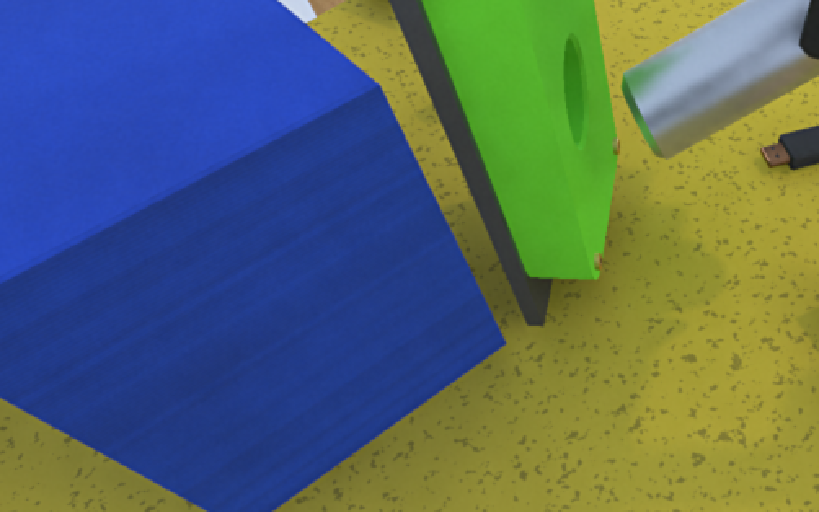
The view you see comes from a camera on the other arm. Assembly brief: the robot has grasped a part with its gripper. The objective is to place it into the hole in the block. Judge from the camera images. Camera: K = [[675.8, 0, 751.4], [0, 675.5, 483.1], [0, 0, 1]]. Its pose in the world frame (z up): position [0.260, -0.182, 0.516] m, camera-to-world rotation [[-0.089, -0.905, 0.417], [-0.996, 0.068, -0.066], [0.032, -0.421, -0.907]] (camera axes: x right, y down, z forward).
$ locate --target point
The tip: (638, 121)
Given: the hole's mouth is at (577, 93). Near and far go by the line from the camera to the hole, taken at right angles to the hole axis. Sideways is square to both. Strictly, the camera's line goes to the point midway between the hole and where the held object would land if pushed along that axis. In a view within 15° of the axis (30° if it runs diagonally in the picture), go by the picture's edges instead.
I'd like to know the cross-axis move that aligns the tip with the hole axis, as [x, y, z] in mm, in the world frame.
[0.3, 0.0, 6.0]
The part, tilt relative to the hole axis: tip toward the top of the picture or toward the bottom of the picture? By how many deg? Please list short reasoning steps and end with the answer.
Tip at (638, 121)
30 mm back along its center line: (756, 54)
If it were straight, that would be at (769, 127)
The difference has a component of 72.7 px toward the top of the picture
At about 5.12 px/mm, that's 72.7 / 5.12 = 14.2 mm
Its tail end leans asin(14.2 / 30) = 28° that way, so its tip points toward the bottom of the picture
=> 28° down
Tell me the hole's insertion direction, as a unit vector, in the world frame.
[0.12, 0.99, 0.00]
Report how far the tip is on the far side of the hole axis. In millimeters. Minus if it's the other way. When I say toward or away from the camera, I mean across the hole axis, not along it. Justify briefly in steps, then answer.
Tip at (638, 121), hole at (577, 93)
Gap along the axis ≈ 12.9 mm
Pushed straight in, it lands at (582, 119)
Its miss has a component of 3.4 px further from the camera
Scale that way ≈ 1.01 px/mm
Offset = 3.4 / 1.01 = 3.4 mm
=> 3.4
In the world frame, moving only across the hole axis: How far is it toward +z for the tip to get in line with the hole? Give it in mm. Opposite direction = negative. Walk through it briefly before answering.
Move toward the bottom of the picture ≈ -5.0 mm, along [-0.59, 0.07, -0.80]
Move further from the camera ≈ -3.3 mm, along [0.80, -0.09, -0.59]
z: -5.0 × -0.8 + -3.3 × -0.59 = 5.9 mm
=> 5.9
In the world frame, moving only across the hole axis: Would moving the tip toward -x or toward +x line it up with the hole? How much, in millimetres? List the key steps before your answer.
Move toward the bottom of the picture ≈ -5.0 mm, along [-0.59, 0.07, -0.80]
Move further from the camera ≈ -3.3 mm, along [0.80, -0.09, -0.59]
x: -5.0 × -0.59 + -3.3 × 0.8 = 0.3 mm
=> 0.3 mm +x
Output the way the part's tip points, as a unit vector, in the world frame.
[-0.22, 0.91, -0.35]
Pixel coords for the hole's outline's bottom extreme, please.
(580, 145)
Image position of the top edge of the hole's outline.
(573, 38)
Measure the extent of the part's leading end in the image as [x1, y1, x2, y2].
[620, 86, 655, 155]
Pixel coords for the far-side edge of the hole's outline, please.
(587, 94)
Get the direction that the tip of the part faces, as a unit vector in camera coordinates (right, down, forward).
[-0.90, 0.41, 0.16]
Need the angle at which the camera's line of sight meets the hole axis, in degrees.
77
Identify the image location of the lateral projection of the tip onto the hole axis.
(635, 96)
